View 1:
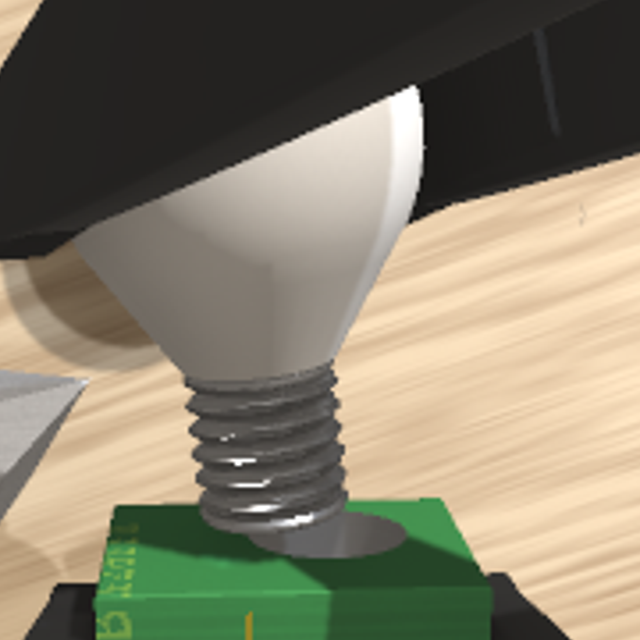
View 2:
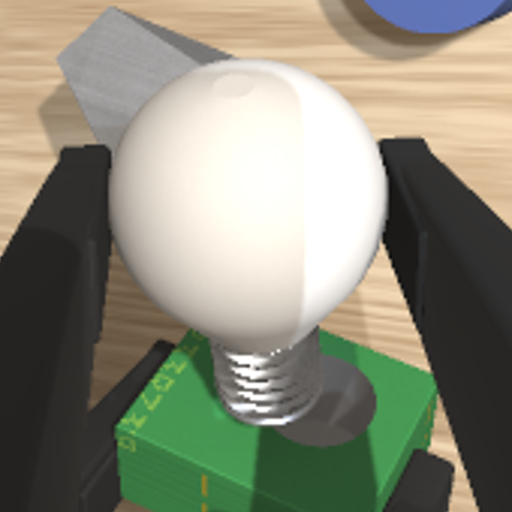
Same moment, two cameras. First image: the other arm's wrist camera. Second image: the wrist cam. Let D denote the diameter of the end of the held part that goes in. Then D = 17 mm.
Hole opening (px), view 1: (327, 533)
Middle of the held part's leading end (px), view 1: (274, 510)
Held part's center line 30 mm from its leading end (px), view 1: (244, 236)
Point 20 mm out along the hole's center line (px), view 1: (328, 360)
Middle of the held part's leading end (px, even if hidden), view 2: (270, 386)
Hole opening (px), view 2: (318, 398)
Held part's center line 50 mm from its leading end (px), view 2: (239, 135)
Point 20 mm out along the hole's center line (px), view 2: (324, 311)
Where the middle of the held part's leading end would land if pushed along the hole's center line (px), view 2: (269, 404)
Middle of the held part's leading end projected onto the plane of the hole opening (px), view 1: (275, 546)
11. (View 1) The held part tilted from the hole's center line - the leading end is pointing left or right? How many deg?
Right, 5 deg
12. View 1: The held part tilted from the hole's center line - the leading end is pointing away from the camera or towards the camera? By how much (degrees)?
Away, 2 deg
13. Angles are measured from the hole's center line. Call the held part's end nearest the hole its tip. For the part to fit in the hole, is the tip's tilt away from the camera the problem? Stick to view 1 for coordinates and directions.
Yes
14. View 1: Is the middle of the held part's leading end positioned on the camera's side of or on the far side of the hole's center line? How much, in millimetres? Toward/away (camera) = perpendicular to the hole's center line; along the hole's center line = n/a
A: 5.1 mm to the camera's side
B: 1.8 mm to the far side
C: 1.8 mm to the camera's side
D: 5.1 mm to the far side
A
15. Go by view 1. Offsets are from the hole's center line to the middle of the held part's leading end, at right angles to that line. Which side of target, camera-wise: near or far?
Near.
